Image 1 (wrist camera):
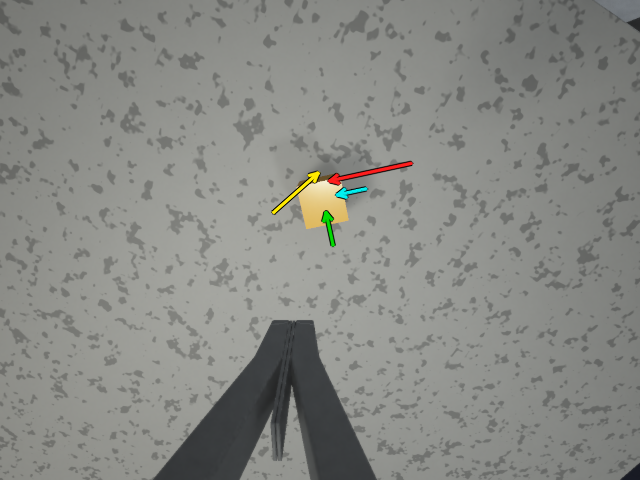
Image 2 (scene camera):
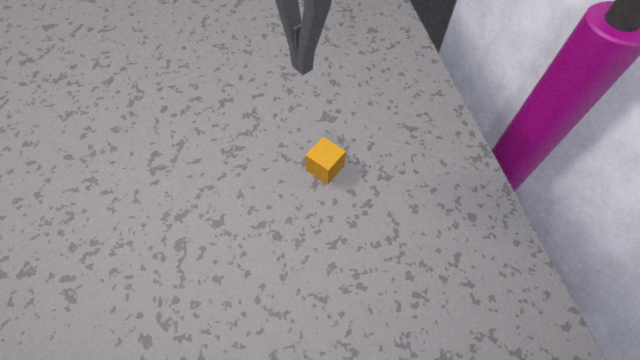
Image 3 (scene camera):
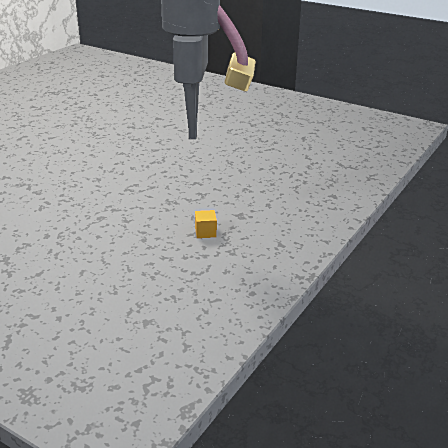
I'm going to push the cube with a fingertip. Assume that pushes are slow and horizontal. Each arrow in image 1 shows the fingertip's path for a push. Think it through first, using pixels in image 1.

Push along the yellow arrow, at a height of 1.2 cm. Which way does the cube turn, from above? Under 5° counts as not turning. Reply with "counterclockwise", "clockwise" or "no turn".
Center of mass: [323, 199]
Path: [273, 212] to [317, 173]
Looking along the push, its line passes 1.6 cm left of the center of mass.
Pushing on the left turns it clockwise.
Answer: clockwise
